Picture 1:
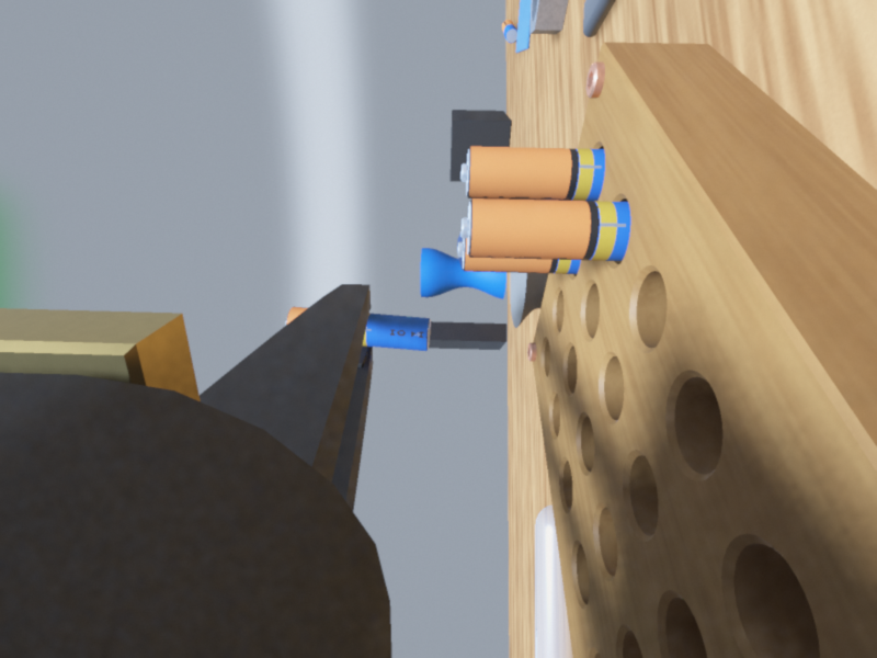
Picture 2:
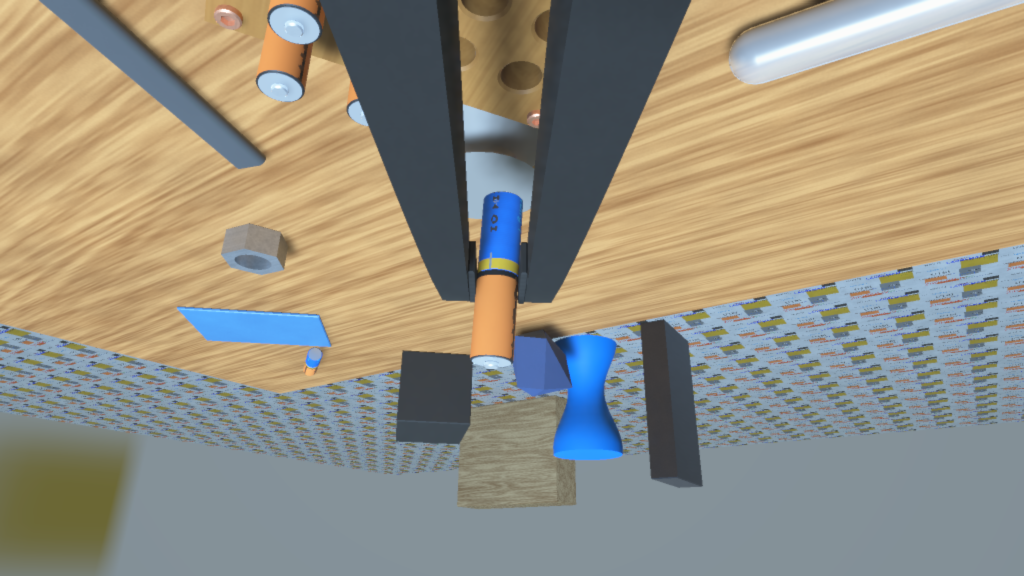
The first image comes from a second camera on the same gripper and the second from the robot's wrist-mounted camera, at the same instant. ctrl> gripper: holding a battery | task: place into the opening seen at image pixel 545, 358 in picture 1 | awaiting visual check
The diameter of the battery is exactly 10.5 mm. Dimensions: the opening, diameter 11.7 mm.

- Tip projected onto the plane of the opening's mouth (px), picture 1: (543, 337)
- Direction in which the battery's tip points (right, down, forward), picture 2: [0.06, -0.93, 0.36]
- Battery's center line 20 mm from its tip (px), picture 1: (366, 329)
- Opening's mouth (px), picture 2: (521, 78)
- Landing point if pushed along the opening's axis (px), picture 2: (505, 92)
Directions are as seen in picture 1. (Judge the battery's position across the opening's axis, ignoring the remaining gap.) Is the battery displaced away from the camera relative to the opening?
Yes
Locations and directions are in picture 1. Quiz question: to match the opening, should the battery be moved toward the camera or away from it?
Toward it
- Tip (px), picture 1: (429, 334)
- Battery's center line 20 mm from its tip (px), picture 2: (498, 270)
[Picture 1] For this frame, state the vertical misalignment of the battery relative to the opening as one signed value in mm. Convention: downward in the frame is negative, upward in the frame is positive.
+6 mm
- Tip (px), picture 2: (503, 200)
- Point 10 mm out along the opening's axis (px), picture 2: (521, 107)
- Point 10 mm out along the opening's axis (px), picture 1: (512, 357)
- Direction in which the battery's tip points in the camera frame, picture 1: [1.00, 0.08, -0.04]
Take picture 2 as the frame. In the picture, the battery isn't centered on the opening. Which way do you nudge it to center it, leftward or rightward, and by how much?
Rightward, 4 mm
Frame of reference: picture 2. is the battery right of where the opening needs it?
no
